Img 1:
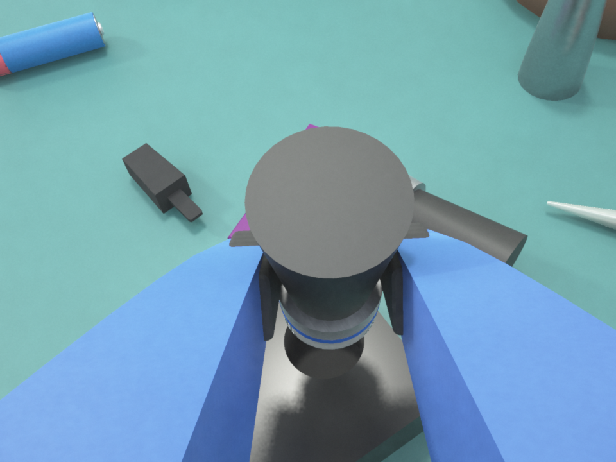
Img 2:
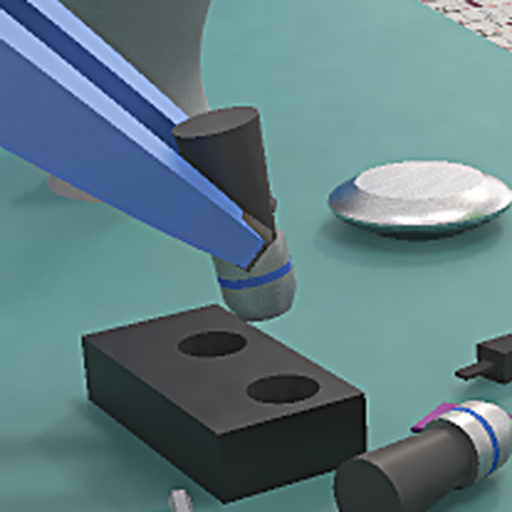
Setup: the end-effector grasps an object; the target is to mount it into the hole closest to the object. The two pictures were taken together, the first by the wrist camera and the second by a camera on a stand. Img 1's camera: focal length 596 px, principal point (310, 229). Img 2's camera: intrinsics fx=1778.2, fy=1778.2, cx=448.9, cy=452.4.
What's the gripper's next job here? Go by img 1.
Tilt the object's top 10° to the far side, pivoting on its bottom. Move the object 1.9 mm left and 3.3 mm to the far side. Then push it straight in.
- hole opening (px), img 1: (324, 339)
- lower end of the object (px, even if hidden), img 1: (329, 308)
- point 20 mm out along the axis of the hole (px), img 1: (320, 304)
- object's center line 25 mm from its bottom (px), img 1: (329, 269)
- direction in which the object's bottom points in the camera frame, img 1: [0.03, 0.40, 0.91]
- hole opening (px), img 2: (282, 389)
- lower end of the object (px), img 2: (265, 310)
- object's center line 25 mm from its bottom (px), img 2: (242, 225)
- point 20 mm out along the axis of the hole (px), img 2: (278, 322)
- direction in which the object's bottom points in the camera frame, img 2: [0.19, 0.87, 0.44]
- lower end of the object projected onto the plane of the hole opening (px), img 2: (270, 392)
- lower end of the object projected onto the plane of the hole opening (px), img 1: (332, 351)

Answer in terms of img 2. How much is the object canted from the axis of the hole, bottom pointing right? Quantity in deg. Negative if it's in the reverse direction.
10
